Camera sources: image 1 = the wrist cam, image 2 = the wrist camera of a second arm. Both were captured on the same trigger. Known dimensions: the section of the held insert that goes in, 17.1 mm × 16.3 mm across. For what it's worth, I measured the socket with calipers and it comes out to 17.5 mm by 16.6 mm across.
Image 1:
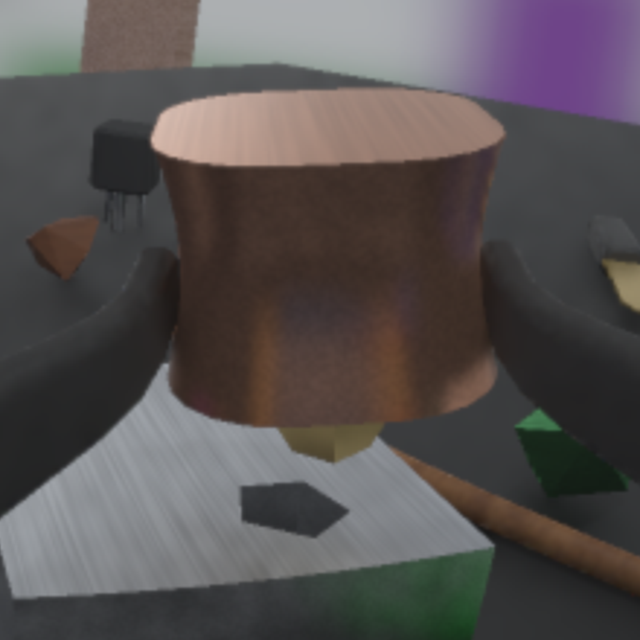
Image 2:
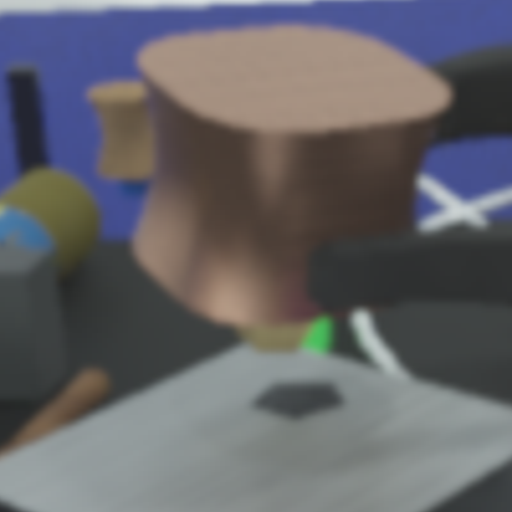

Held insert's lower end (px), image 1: x=330, y=443
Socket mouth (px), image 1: x=290, y=507
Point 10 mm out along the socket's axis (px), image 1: x=299, y=448
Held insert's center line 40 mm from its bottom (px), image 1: x=325, y=182
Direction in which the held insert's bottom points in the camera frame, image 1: [0.03, 0.98, 0.18]
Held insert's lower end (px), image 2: x=273, y=339
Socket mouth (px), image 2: x=299, y=398
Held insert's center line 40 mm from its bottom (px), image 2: x=289, y=124
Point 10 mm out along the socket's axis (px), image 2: x=296, y=346
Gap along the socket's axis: 10.3 mm
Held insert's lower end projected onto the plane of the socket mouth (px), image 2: x=276, y=392
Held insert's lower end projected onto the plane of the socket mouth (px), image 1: x=320, y=503
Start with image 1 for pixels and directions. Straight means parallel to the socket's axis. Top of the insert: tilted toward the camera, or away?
Toward
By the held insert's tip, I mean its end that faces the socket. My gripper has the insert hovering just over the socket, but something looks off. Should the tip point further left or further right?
Further left.
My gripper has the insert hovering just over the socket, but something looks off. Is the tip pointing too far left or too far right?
Too far right.
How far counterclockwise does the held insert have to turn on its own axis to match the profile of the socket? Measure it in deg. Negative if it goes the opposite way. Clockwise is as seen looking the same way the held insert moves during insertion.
+20
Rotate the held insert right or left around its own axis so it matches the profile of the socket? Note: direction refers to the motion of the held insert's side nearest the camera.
Right
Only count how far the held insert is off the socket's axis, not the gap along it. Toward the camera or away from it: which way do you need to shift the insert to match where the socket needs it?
Toward
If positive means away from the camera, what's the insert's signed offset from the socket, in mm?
+2.7 mm
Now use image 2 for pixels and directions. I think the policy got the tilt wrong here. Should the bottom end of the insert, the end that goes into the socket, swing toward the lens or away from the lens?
toward
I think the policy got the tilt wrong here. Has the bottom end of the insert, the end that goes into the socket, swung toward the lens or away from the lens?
away
